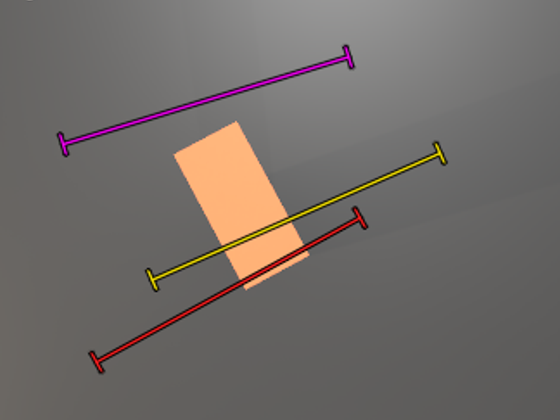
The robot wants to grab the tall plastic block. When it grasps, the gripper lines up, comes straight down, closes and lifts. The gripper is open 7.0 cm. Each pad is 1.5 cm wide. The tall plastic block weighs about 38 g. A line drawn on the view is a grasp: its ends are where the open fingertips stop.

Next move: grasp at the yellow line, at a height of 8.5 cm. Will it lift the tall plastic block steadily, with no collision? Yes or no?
Yes
